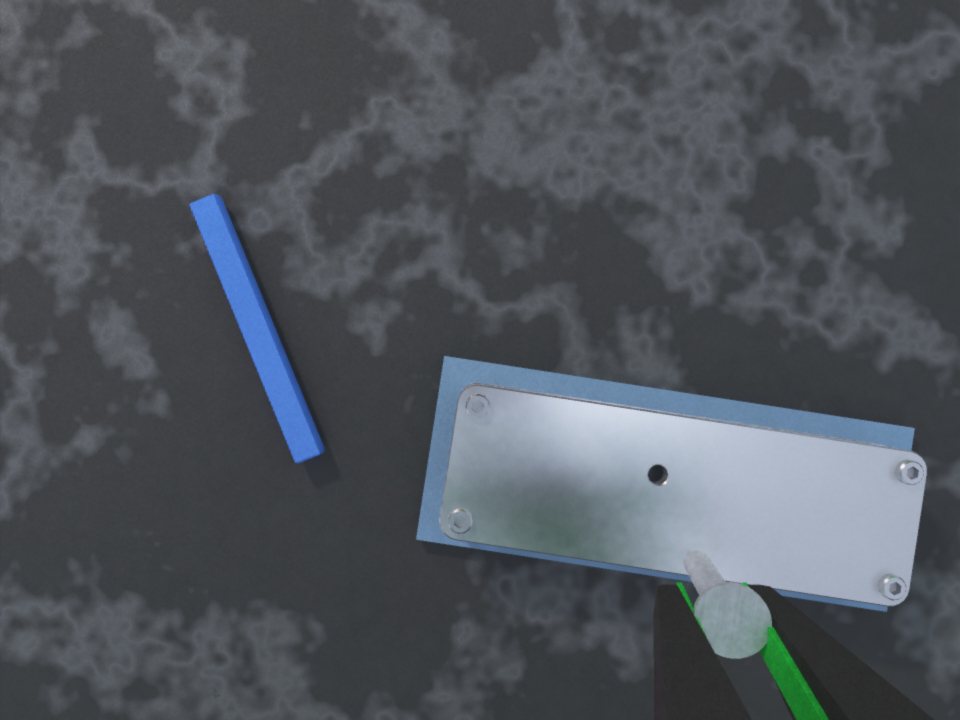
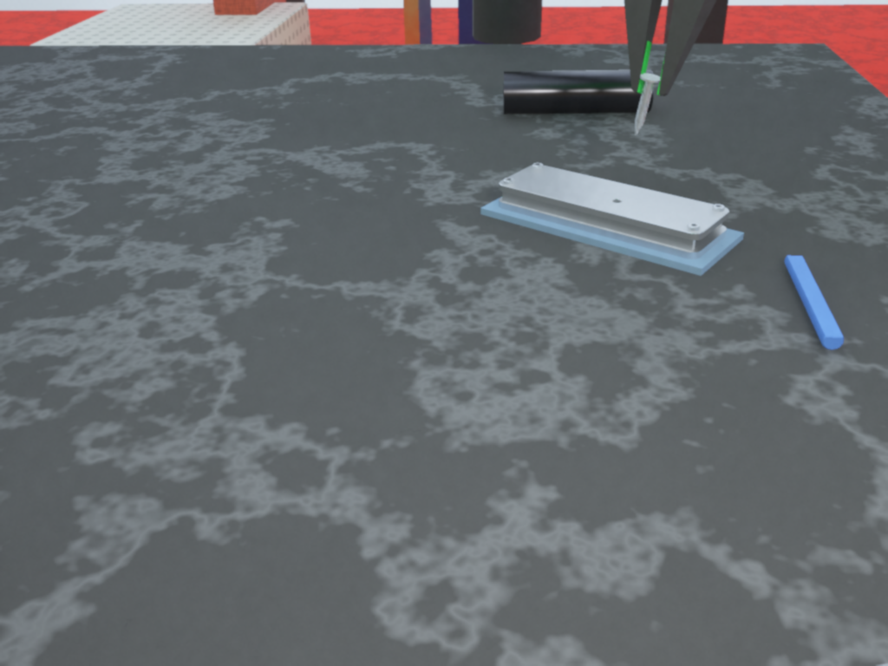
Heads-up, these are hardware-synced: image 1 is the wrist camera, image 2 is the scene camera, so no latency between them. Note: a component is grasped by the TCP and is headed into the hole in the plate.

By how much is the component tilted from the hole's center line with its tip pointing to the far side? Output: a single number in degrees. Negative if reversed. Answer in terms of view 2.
3
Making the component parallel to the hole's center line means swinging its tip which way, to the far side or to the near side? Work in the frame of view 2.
Near side
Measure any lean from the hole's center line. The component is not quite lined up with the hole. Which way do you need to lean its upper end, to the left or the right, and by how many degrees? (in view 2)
To the left, 9°
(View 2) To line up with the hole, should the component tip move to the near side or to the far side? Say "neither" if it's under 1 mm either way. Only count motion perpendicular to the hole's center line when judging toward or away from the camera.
Near side
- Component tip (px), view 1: [689, 550]
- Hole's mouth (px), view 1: [658, 474]
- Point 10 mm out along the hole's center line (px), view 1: [671, 483]
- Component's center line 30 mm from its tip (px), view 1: [730, 618]
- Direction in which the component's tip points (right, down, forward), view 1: [0.17, 0.01, 0.99]
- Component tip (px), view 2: [635, 135]
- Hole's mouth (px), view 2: [617, 200]
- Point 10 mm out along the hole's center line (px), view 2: [618, 183]
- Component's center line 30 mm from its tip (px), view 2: [650, 79]
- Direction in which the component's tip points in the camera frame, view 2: [-0.12, 0.81, 0.58]
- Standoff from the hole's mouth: 34.5 mm
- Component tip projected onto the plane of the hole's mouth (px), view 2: [630, 197]
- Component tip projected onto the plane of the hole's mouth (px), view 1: [640, 506]
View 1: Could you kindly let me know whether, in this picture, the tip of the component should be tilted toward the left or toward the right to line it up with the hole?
The tip should be tilted toward the left.
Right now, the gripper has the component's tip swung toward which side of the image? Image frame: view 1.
Right
